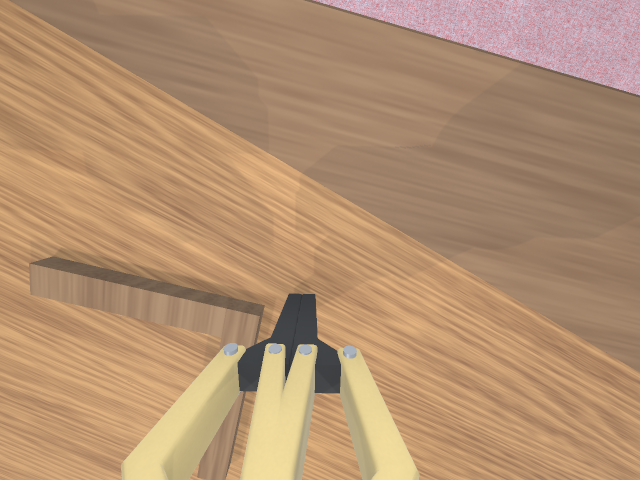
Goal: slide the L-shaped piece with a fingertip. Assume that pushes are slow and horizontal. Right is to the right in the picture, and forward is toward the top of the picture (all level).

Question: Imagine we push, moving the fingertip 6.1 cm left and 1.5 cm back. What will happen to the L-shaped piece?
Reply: It slides, and turns counterclockwise by about 20° (seen from above).
